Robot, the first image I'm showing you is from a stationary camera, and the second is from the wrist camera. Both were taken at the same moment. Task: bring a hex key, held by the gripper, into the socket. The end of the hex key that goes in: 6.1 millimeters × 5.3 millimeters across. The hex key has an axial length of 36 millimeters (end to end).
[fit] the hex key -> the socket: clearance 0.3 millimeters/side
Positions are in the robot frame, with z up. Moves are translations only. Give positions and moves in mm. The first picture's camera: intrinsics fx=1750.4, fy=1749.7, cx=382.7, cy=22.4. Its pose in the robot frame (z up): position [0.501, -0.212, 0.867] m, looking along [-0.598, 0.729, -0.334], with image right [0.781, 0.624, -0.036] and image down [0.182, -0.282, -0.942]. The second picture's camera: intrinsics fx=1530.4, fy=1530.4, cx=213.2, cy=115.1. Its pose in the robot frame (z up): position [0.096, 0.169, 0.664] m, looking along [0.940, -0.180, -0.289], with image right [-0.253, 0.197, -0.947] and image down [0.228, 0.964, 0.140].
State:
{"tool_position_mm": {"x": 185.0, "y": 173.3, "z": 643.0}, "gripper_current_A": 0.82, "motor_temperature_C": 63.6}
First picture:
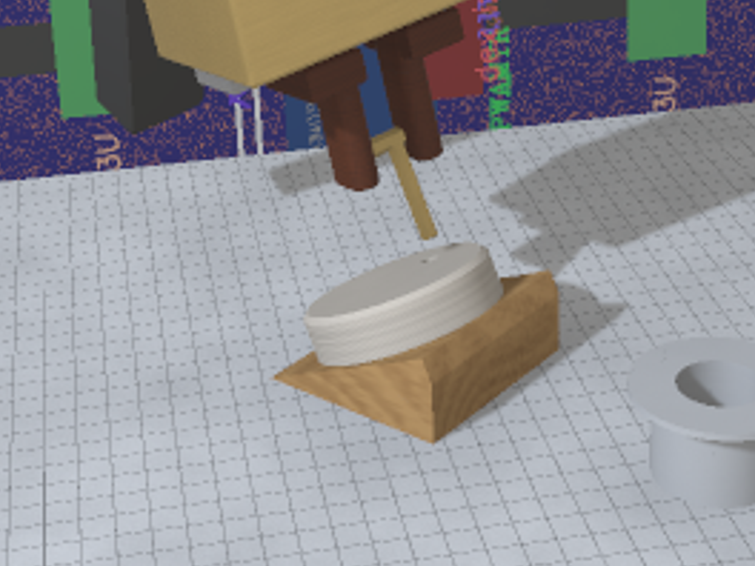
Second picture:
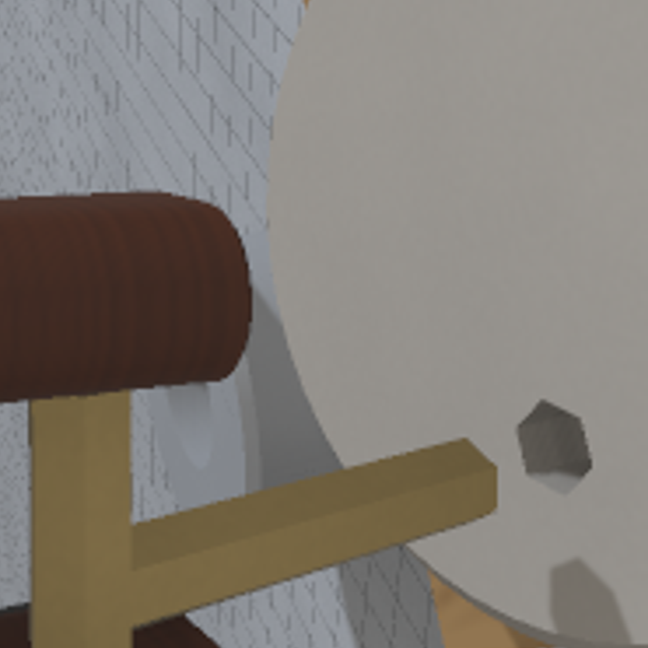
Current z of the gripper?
643.0 mm
